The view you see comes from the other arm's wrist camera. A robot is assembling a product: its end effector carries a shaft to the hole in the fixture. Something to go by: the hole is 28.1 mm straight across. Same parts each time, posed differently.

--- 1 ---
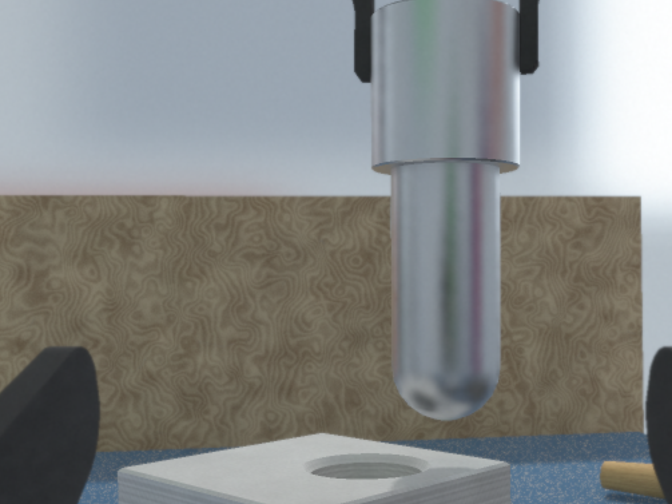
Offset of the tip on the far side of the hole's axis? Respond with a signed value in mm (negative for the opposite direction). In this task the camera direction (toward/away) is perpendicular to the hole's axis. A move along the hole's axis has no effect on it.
6.9
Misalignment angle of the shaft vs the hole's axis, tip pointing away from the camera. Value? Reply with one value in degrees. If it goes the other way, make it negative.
-0.4
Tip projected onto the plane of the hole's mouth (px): [446, 459]
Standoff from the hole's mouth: 10.5 mm

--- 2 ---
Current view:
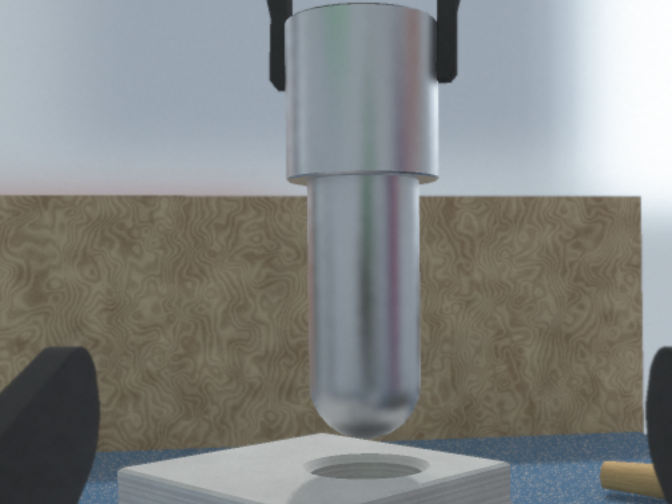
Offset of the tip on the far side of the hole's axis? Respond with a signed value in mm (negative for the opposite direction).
0.0
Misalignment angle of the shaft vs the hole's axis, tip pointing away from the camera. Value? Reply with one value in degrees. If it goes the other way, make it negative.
0.0
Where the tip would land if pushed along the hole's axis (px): [366, 465]
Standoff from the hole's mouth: 7.1 mm

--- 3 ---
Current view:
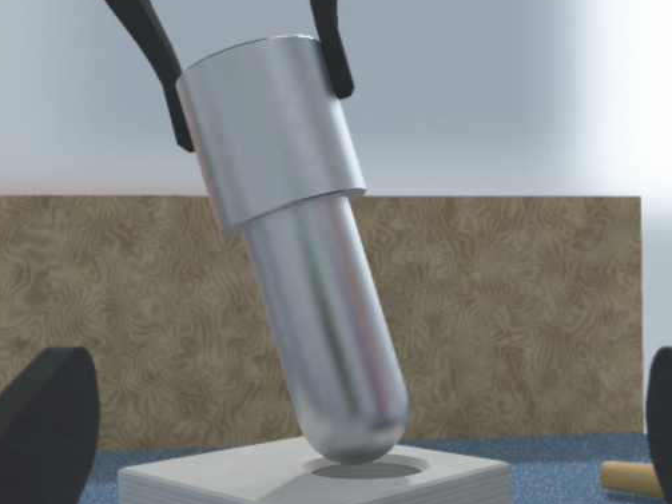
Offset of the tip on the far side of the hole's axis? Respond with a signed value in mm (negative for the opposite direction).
-2.7
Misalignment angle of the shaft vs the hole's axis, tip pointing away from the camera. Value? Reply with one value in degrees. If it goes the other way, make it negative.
-2.6
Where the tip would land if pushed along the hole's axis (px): [369, 467]
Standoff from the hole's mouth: 1.6 mm

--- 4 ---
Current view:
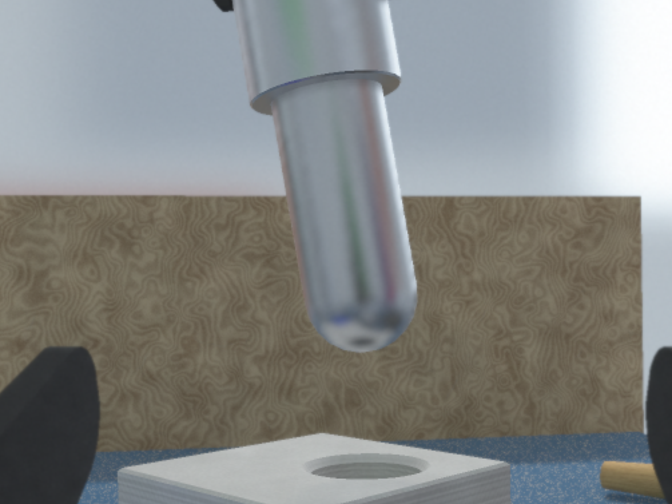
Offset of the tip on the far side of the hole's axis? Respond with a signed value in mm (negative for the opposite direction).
-4.3
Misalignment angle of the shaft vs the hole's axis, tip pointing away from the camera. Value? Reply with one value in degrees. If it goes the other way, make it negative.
-2.5
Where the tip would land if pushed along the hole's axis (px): [371, 468]
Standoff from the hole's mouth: 29.0 mm

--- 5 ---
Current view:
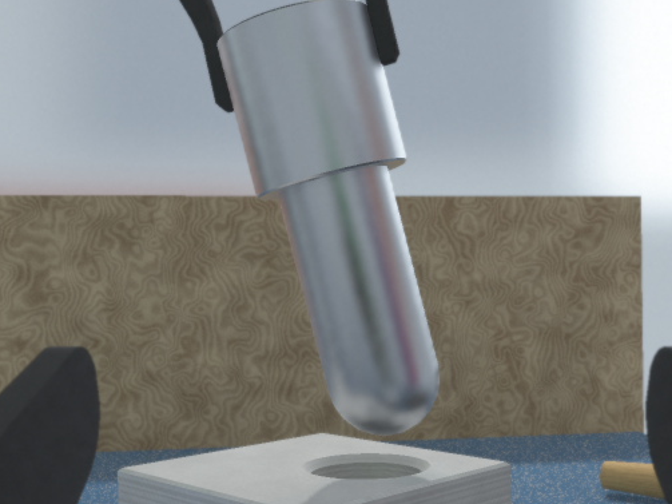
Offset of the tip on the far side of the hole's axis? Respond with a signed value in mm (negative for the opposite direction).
-2.2
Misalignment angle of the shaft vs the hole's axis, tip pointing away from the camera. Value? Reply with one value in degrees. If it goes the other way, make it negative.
0.9
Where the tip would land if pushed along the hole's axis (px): [397, 466]
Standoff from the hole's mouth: 8.7 mm
